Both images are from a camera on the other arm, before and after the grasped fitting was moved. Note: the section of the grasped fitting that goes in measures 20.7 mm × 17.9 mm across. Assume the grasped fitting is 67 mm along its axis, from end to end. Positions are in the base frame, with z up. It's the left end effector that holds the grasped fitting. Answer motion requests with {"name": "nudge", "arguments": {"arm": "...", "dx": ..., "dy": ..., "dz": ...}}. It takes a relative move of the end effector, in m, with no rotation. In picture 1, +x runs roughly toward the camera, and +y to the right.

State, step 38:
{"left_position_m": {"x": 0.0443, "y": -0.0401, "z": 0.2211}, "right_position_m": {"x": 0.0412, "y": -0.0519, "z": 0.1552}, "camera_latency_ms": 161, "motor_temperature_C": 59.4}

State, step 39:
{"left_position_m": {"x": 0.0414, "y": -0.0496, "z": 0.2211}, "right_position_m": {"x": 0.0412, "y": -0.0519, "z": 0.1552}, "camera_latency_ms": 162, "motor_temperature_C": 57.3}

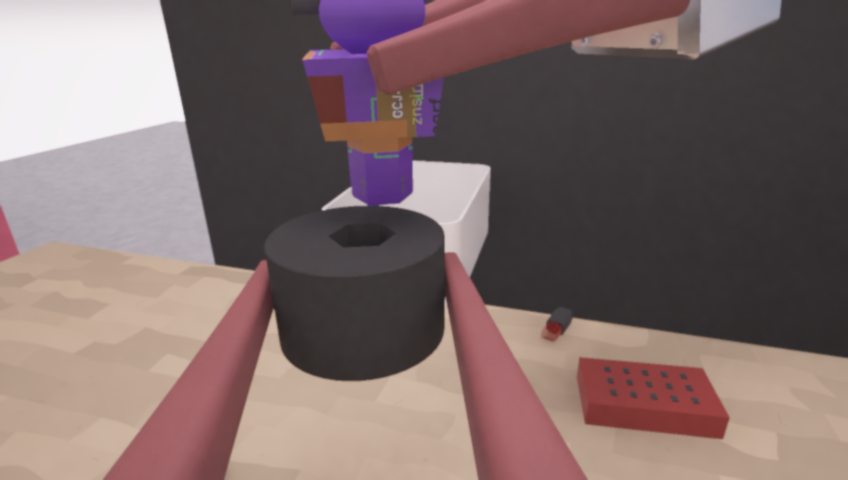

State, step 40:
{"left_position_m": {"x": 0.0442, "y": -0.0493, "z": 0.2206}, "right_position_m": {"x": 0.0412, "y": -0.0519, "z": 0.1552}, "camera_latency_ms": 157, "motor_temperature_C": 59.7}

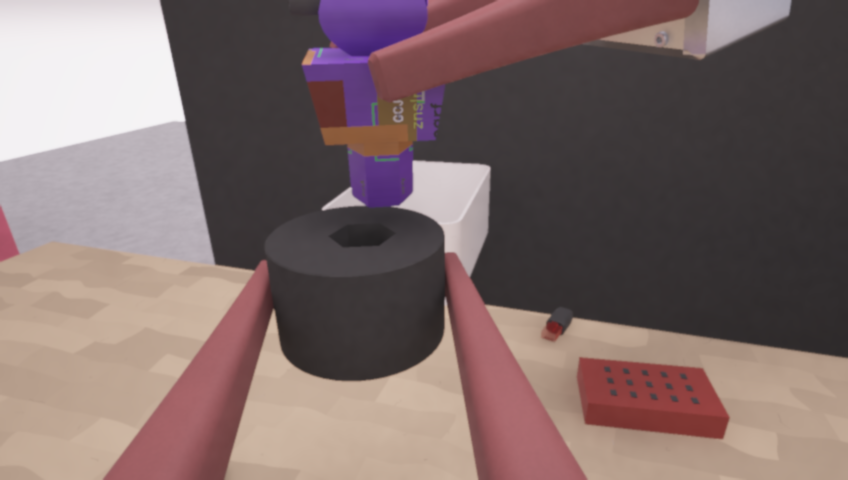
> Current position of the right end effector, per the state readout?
{"x": 0.0412, "y": -0.0519, "z": 0.1552}
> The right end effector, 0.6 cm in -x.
{"name": "nudge", "arguments": {"arm": "right", "dx": -0.0060, "dy": 0.0000, "dz": 0.0000}}
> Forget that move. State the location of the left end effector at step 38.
{"x": 0.0443, "y": -0.0401, "z": 0.2211}
